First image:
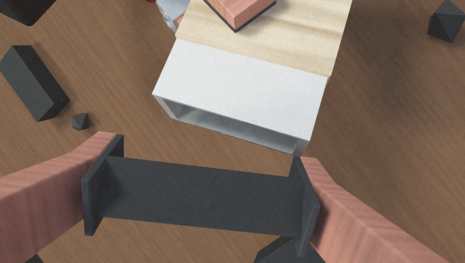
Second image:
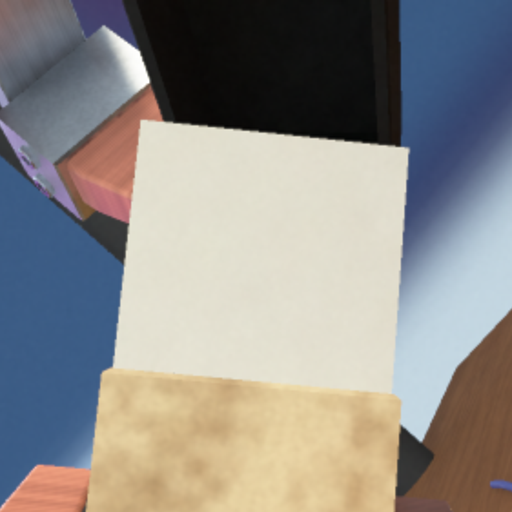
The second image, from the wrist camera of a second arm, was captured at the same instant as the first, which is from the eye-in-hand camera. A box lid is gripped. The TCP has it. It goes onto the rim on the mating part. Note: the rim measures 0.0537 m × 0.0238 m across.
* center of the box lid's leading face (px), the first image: [206, 173]
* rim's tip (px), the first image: [230, 127]
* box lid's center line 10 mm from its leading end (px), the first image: [202, 203]
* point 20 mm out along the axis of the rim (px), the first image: [211, 181]
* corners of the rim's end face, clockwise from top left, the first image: [151, 93], [309, 140], [300, 157], [171, 118]
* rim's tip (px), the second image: [266, 236]
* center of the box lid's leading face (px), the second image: [266, 79]
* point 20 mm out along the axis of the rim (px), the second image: [281, 73]
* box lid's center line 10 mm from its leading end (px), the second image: [275, 12]
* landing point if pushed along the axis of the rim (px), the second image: [252, 228]
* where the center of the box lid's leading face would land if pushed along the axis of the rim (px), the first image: [224, 124]
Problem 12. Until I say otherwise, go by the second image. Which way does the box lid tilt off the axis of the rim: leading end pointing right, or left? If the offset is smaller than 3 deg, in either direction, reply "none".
none
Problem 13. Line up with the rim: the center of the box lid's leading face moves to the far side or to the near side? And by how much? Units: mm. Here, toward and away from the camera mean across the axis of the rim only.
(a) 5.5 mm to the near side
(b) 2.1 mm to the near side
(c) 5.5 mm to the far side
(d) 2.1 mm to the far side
d
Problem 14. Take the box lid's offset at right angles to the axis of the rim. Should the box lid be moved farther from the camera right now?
Yes
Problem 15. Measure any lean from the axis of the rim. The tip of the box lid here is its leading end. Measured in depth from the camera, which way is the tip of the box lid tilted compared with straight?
Toward the camera
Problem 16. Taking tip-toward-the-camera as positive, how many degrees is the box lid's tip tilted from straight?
13 degrees
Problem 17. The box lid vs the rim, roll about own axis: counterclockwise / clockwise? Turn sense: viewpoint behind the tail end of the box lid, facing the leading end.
clockwise
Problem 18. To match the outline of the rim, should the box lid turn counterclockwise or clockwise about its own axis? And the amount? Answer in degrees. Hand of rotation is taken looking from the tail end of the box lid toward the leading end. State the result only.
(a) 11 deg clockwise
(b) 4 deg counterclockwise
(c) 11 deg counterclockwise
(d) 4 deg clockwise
c
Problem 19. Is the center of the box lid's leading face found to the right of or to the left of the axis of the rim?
left
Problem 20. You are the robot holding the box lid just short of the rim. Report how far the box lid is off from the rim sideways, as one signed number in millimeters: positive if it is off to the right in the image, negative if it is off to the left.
-1.6 mm
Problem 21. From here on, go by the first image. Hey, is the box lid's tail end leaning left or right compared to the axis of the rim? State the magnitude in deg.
right, 13 deg
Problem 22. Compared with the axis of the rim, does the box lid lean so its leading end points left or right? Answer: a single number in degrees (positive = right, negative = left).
-13
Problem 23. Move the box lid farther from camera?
Yes
